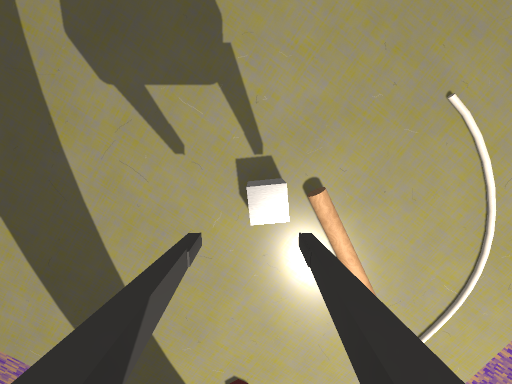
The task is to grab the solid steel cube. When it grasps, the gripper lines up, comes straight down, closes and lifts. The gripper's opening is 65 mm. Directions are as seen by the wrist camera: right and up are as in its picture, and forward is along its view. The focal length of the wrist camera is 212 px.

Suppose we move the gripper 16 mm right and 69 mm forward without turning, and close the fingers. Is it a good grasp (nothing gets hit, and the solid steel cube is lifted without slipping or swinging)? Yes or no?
No

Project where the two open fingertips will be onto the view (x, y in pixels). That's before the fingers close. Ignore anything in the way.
(235, 223) and (300, 223)

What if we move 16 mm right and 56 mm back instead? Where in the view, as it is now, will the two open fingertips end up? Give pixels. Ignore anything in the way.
(206, 269) and (365, 269)

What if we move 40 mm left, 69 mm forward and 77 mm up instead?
(179, 146) and (244, 146)

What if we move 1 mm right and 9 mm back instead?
(199, 241) and (302, 242)

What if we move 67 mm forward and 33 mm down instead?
(219, 256) and (284, 257)

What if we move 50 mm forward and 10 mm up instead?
(216, 215) and (287, 215)

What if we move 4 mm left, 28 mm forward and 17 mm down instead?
(205, 252) and (286, 252)

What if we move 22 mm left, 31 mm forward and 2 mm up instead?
(184, 227) and (263, 227)

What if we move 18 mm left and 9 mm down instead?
(175, 251) and (272, 251)
